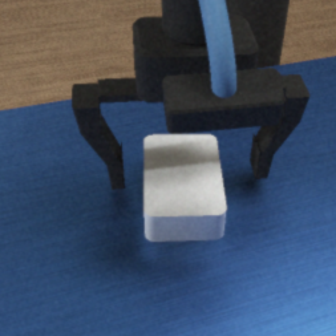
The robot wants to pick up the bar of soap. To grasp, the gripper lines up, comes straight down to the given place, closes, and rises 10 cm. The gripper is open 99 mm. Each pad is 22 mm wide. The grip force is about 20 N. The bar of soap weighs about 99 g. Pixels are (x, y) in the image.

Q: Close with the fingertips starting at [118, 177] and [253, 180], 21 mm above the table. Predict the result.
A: It's held firmly, and lifts cleanly.
